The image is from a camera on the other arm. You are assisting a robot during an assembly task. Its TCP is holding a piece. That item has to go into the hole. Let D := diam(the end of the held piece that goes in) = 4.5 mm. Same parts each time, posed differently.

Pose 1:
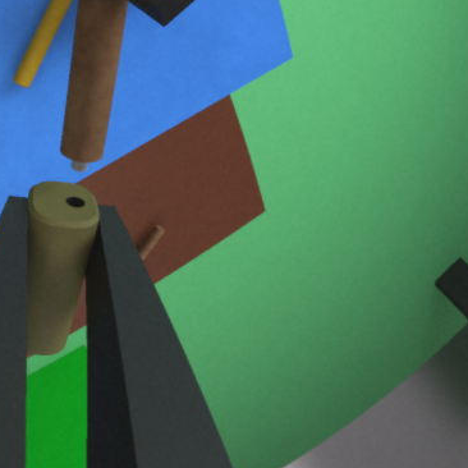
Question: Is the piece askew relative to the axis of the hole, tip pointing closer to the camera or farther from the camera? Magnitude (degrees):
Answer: farther, 1.3 degrees

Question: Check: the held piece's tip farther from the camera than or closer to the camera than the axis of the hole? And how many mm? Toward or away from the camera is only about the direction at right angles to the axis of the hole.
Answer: farther, 3.8 mm

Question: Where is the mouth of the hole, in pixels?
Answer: [75, 202]

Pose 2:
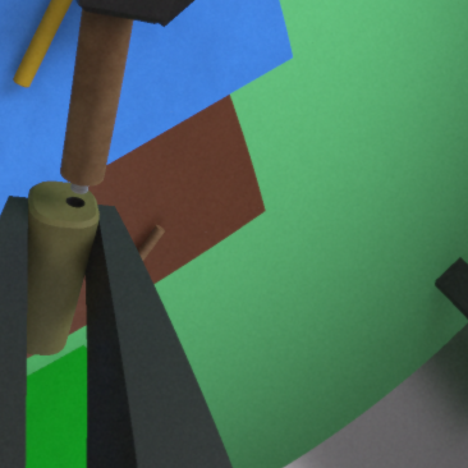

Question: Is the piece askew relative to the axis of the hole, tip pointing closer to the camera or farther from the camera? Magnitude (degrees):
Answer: farther, 2.7 degrees

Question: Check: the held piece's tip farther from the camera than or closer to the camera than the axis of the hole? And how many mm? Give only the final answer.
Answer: closer, 1.4 mm

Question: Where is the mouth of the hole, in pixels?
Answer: [75, 202]

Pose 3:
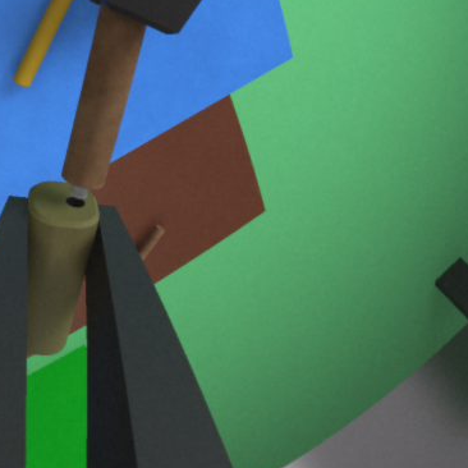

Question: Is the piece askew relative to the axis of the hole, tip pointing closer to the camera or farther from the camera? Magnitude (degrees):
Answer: closer, 5.3 degrees

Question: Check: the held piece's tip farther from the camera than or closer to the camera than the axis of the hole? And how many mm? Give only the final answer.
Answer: closer, 1.4 mm

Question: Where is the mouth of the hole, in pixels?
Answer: [75, 202]

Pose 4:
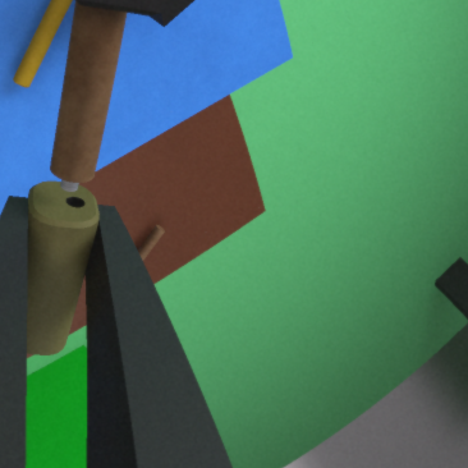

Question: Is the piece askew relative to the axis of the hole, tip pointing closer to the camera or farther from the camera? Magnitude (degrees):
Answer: 0.0 degrees

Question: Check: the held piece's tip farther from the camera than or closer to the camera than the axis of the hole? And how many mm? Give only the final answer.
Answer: closer, 3.3 mm

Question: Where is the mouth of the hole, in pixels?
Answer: [75, 202]

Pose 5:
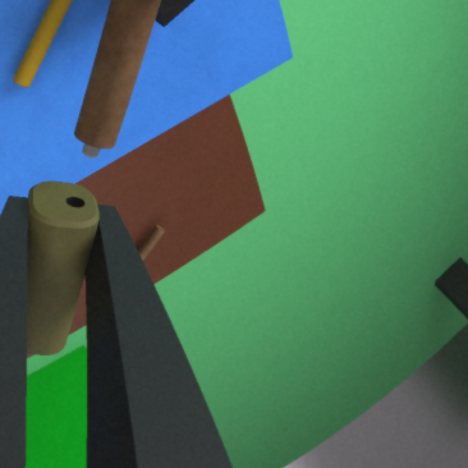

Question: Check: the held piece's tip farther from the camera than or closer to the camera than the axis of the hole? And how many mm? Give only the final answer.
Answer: farther, 6.8 mm

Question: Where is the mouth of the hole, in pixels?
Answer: [75, 202]

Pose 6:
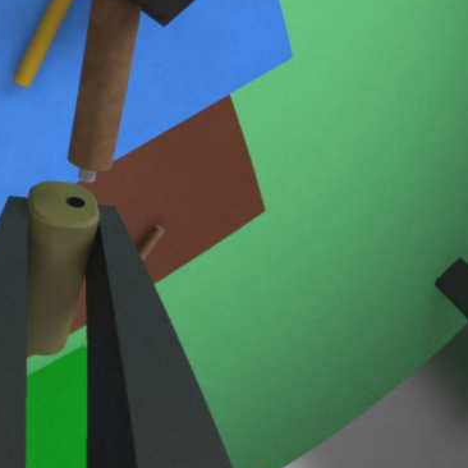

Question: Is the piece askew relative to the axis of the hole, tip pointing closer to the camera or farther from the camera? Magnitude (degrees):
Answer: closer, 4.4 degrees

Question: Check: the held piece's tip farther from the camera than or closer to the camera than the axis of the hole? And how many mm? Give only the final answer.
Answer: closer, 1.8 mm

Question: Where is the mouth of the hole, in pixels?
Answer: [75, 202]

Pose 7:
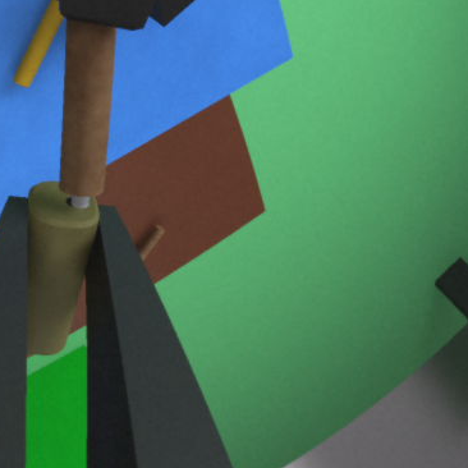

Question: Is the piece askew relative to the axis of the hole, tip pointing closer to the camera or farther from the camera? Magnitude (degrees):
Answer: closer, 6.1 degrees

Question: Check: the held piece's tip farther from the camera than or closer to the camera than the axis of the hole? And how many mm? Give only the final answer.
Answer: closer, 4.9 mm

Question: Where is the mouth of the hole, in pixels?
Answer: [75, 202]
